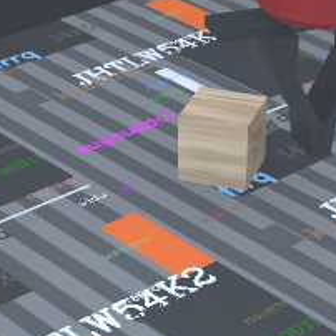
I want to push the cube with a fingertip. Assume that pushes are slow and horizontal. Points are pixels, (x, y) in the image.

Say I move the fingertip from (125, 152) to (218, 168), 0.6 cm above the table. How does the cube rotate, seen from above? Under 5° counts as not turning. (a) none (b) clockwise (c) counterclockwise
c
